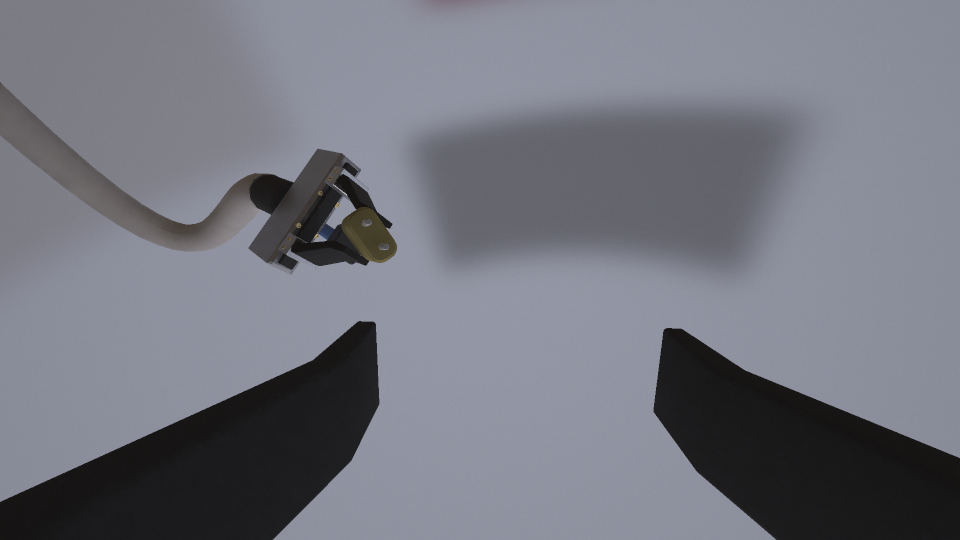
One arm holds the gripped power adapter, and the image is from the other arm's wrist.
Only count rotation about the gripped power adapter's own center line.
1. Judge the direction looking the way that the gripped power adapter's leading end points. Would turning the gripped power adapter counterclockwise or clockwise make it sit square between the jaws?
Clockwise
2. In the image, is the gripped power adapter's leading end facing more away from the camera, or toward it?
Toward
